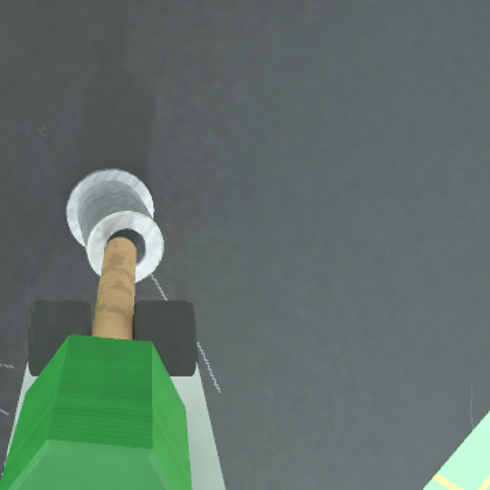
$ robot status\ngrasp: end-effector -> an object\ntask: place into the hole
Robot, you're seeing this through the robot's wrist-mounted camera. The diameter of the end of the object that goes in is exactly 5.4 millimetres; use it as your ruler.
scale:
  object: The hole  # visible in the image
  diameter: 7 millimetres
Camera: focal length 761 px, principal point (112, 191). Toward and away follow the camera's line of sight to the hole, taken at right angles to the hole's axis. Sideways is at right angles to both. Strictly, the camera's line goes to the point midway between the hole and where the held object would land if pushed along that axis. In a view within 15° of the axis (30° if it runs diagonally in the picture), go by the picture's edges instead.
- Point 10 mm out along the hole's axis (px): (134, 269)

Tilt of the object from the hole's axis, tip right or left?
Right

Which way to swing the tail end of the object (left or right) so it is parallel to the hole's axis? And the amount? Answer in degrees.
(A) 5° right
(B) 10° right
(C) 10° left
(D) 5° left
B
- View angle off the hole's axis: 21°
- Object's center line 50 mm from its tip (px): (102, 429)
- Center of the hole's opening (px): (125, 248)
